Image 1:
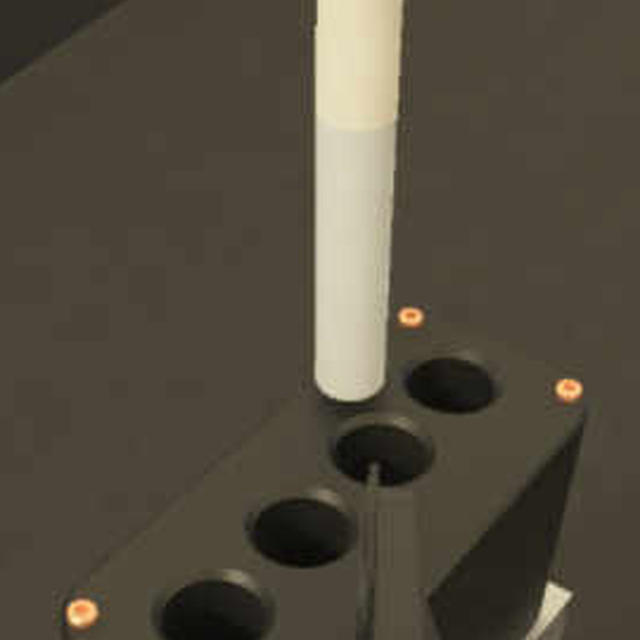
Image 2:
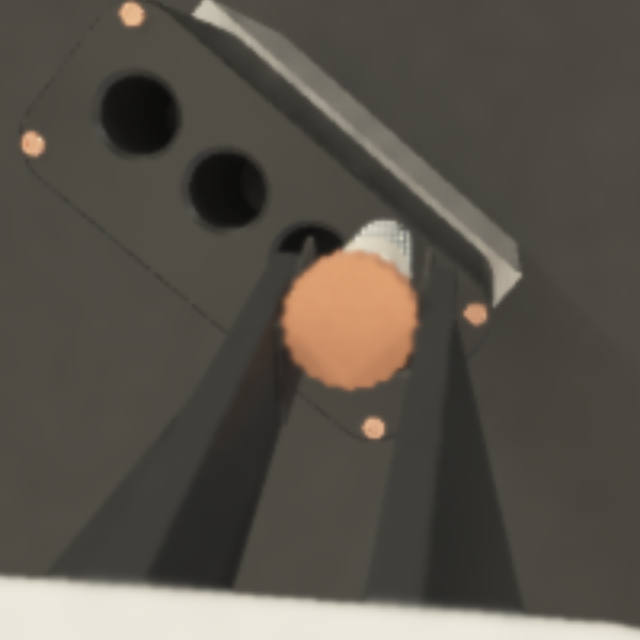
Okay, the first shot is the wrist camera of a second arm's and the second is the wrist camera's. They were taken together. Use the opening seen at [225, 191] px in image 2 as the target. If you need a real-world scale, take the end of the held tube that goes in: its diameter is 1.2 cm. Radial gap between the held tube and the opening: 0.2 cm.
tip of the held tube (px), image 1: (349,382)
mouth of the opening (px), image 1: (302,526)
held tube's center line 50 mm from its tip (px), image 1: (356,106)
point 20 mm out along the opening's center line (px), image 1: (305,432)
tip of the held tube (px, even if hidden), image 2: (384,248)
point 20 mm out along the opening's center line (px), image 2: (197,196)
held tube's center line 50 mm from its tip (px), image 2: (372,275)
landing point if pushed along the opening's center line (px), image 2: (385,247)
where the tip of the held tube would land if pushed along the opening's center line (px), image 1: (349,390)

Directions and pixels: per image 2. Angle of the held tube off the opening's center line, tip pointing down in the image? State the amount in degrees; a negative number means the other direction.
1

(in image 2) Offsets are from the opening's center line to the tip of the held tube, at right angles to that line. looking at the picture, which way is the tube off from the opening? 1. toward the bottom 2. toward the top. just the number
1

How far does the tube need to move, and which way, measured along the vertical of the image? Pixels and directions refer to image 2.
12 mm toward the top

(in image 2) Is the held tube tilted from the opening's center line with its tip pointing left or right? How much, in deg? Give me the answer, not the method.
left, 4°

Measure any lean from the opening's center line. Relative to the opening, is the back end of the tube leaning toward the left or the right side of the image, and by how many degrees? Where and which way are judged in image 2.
Toward the right side, 4 degrees

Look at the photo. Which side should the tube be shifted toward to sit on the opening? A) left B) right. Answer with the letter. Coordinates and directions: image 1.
A

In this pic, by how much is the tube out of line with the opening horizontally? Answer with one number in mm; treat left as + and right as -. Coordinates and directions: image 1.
-7 mm

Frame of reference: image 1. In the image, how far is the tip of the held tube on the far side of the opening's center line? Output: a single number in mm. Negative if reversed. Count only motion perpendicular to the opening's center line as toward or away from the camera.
34

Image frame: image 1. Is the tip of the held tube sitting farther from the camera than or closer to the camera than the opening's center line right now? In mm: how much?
farther, 34 mm
